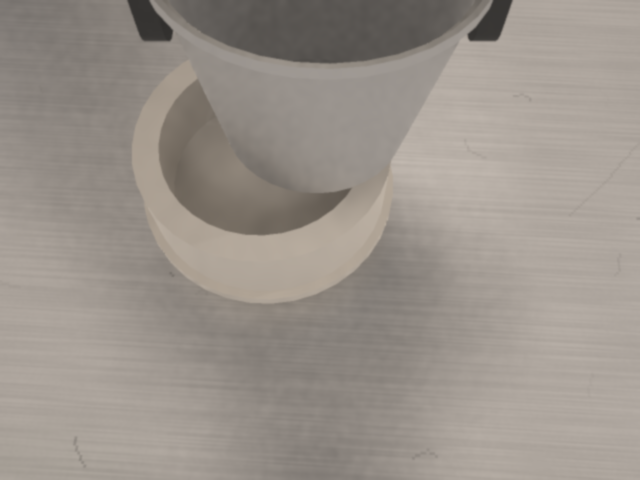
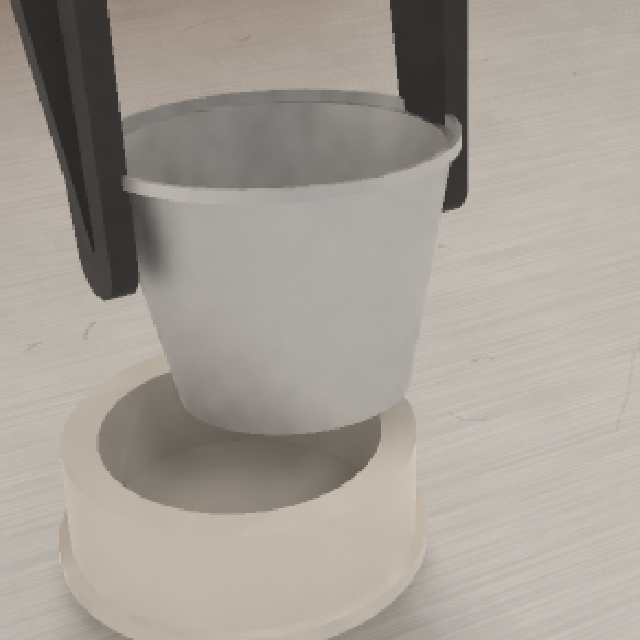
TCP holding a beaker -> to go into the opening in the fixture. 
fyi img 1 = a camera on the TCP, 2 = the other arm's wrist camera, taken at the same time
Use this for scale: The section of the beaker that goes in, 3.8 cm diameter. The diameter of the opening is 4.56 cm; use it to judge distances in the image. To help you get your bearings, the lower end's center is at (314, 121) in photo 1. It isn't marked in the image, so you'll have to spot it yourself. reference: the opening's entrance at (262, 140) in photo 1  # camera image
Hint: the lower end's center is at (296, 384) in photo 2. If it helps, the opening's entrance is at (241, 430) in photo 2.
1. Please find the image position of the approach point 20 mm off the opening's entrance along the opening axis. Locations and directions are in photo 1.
(254, 84)
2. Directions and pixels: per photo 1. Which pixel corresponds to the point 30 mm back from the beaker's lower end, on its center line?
(318, 6)
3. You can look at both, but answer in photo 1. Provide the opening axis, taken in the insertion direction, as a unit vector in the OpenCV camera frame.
[0.00, 0.40, 0.92]
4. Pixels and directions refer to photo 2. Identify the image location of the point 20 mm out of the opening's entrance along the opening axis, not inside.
(235, 324)
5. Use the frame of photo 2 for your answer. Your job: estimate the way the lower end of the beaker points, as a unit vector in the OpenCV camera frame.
[0.00, 0.91, 0.41]
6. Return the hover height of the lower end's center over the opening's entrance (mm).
3.8 mm
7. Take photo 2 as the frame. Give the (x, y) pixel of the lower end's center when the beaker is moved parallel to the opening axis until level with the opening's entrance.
(297, 403)
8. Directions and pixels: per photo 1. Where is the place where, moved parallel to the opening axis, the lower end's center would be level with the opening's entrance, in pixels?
(314, 131)
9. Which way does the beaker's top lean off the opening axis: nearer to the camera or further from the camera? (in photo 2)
further
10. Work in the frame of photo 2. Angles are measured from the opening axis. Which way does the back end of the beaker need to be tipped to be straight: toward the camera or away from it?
The back end needs to be tipped toward the camera.
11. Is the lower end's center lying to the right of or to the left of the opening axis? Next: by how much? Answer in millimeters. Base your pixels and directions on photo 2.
right, 9.2 mm
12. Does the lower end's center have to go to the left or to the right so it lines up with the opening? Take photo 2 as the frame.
left
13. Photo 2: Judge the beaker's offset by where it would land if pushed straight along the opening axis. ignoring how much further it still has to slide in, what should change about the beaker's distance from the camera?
make it closer
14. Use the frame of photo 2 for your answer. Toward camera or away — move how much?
7.3 mm toward the camera.
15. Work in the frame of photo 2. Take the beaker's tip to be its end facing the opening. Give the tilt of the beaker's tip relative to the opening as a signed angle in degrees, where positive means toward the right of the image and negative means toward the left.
+2.1°
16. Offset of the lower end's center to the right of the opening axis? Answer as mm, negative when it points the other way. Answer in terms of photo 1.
11.7
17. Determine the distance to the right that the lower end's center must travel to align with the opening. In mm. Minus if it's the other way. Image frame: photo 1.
-11.7
